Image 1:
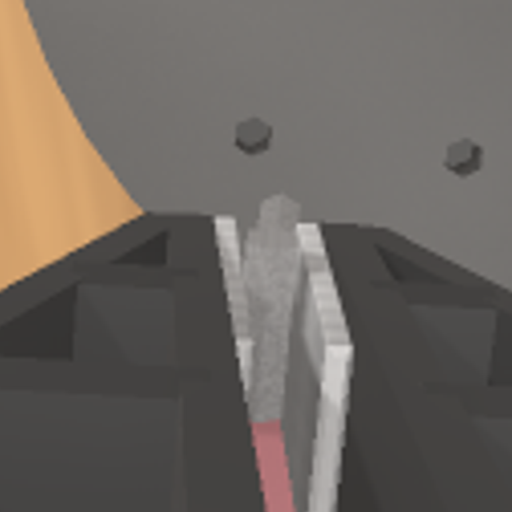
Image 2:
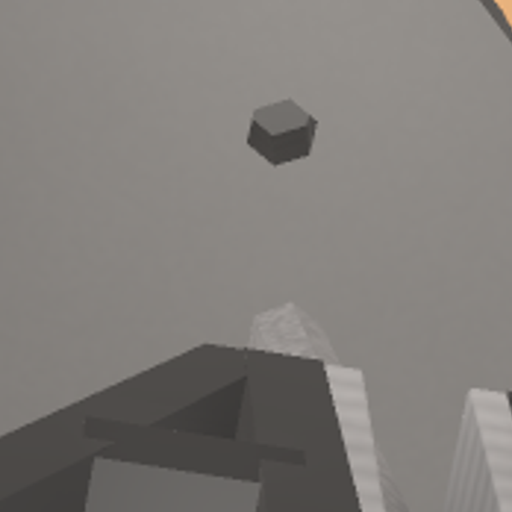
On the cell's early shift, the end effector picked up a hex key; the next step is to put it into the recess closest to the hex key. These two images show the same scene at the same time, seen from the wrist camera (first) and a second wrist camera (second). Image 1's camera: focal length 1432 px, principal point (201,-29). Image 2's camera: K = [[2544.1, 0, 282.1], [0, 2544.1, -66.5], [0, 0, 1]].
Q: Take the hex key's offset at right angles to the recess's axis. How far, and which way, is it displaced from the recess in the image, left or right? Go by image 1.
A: 0.6 mm right
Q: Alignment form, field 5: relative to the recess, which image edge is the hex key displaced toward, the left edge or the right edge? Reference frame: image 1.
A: Right edge
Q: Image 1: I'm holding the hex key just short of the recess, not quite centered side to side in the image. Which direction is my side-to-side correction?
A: Leftward.
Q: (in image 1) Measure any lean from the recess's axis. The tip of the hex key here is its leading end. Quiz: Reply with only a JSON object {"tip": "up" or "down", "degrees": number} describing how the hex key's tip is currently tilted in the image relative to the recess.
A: {"tip": "up", "degrees": 6}
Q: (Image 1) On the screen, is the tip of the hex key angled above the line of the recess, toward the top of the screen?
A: Yes
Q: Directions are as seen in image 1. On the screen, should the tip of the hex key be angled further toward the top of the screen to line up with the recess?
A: No
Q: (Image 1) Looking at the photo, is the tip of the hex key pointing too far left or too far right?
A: It's pointing too far right.
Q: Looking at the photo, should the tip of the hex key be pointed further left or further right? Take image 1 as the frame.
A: It should be pointed further left.
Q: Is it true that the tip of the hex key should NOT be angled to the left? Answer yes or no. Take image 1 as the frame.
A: no
